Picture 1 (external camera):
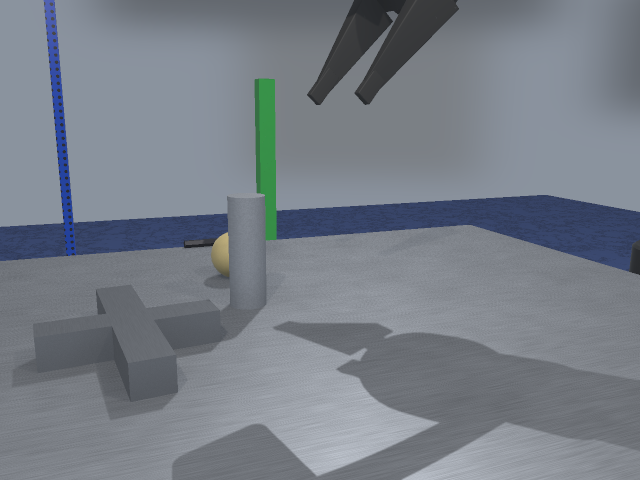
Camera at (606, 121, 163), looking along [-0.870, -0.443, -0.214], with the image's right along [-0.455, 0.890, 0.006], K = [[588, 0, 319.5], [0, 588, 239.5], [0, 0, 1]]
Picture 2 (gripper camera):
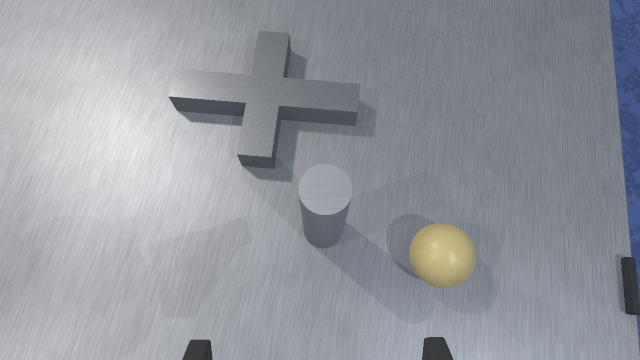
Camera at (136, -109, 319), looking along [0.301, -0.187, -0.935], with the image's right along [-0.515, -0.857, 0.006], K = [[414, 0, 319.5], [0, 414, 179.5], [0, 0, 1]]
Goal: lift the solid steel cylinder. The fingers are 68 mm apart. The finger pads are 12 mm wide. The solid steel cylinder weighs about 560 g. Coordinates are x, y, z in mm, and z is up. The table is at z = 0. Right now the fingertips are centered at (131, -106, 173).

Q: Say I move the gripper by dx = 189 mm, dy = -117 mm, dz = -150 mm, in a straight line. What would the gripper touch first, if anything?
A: The cross-shaped solid steel part

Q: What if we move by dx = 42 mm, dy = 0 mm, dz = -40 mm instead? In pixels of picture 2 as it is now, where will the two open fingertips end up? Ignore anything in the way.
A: (193, 265) and (345, 264)

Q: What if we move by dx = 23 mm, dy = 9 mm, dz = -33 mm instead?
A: (187, 312) and (352, 311)

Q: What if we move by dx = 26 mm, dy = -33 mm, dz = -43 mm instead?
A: (276, 259) and (425, 258)

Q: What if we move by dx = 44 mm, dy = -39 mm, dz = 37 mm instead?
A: (238, 146) and (470, 144)
